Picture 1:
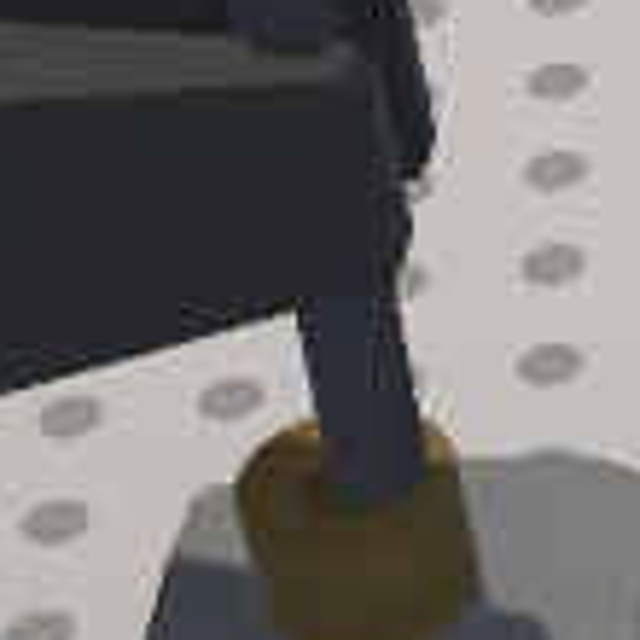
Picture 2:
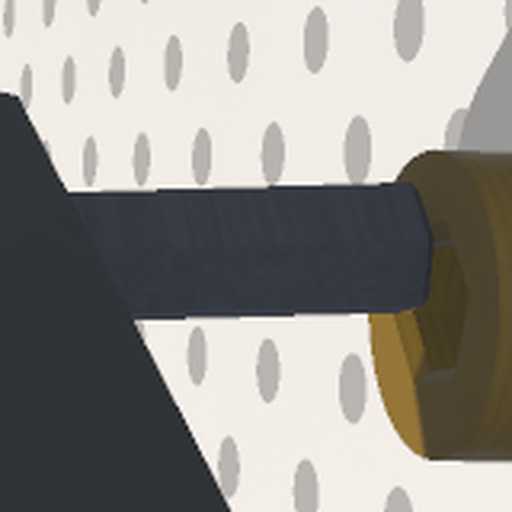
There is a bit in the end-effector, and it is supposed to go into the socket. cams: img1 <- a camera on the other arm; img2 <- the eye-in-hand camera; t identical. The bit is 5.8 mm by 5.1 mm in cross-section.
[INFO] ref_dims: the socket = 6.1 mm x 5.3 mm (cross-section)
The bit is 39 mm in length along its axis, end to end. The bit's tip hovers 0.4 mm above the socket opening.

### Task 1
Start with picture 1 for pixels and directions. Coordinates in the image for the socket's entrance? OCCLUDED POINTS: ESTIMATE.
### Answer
[345, 478]
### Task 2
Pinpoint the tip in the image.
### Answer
[382, 481]
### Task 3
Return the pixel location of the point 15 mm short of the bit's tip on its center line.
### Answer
[335, 255]
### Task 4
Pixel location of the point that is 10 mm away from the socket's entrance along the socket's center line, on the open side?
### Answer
[310, 341]
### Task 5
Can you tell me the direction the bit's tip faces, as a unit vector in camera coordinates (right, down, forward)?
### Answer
[0.10, 0.80, 0.60]
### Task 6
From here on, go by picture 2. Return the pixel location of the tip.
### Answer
[413, 247]
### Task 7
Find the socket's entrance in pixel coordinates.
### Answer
[429, 304]
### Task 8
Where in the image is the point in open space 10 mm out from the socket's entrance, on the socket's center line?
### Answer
[191, 296]
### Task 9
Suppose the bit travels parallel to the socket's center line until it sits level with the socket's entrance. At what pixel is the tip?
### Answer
[422, 248]
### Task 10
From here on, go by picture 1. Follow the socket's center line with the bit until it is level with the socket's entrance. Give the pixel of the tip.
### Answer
[383, 486]
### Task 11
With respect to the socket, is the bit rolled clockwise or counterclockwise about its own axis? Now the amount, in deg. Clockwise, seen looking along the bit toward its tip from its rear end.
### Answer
0.1° counterclockwise
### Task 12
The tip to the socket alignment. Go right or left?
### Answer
Left
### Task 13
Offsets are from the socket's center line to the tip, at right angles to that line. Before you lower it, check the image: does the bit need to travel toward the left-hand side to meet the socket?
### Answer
Yes
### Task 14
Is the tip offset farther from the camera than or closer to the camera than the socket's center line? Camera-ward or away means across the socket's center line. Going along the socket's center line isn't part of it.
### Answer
Closer
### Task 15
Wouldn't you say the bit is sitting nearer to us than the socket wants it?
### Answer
Yes
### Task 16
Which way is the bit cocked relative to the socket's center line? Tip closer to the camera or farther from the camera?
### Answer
Closer
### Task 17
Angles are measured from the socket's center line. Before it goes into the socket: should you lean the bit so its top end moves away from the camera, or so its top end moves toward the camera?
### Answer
toward
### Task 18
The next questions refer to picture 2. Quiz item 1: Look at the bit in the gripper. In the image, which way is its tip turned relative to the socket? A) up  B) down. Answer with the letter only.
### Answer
A
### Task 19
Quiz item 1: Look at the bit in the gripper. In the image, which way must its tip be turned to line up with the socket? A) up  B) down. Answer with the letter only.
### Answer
B
